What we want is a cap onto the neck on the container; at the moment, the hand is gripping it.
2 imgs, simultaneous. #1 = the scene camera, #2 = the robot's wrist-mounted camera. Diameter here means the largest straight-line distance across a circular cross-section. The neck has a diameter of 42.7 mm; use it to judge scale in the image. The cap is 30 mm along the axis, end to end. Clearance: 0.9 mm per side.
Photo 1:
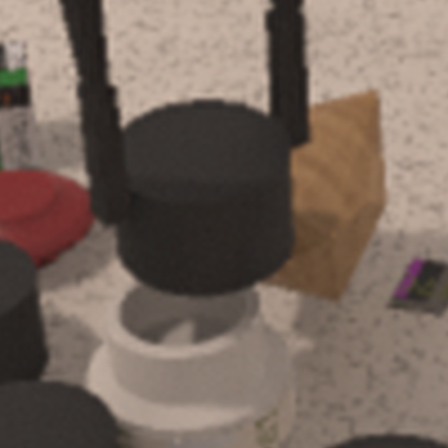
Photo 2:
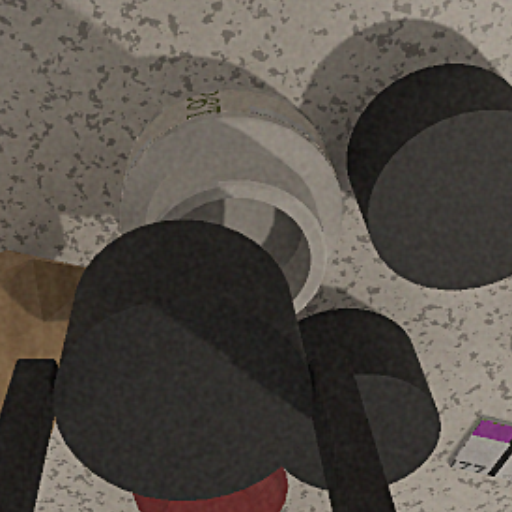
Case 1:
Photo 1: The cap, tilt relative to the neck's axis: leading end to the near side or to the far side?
far side
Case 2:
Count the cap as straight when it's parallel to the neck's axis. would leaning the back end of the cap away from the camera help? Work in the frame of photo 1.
yes
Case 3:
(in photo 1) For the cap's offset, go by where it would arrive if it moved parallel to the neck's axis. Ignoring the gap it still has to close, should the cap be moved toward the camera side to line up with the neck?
Yes
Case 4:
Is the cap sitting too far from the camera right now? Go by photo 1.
Yes
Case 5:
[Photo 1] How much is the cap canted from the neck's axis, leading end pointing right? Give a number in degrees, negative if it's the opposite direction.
-1
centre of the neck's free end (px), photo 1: (182, 307)
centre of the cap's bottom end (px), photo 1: (205, 242)
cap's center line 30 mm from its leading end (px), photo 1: (198, 150)
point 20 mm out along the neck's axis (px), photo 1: (175, 245)
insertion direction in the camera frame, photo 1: [0.09, 0.82, 0.56]
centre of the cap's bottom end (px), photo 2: (183, 316)
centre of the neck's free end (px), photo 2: (234, 264)
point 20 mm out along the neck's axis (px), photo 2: (238, 317)
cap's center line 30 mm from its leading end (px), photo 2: (183, 407)
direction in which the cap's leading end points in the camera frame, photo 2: [0.00, -0.50, 0.87]
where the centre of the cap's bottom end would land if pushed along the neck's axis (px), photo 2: (183, 281)
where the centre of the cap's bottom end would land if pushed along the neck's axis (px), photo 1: (210, 284)
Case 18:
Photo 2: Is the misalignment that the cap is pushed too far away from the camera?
Yes
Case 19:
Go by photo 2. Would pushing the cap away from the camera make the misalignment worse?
Yes
